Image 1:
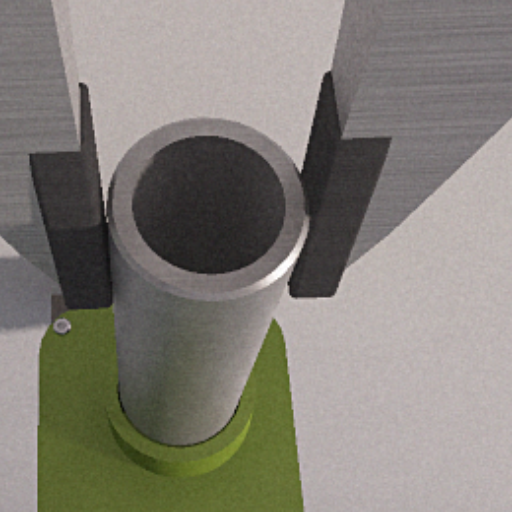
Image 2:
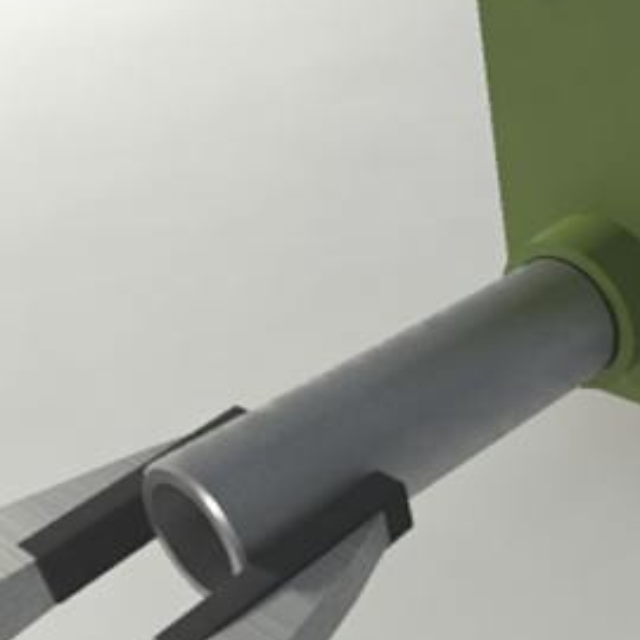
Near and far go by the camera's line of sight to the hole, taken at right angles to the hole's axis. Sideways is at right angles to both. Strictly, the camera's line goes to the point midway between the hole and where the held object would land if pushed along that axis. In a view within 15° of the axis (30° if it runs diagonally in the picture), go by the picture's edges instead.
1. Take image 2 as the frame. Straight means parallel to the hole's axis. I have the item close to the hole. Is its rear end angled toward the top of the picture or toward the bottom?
Top
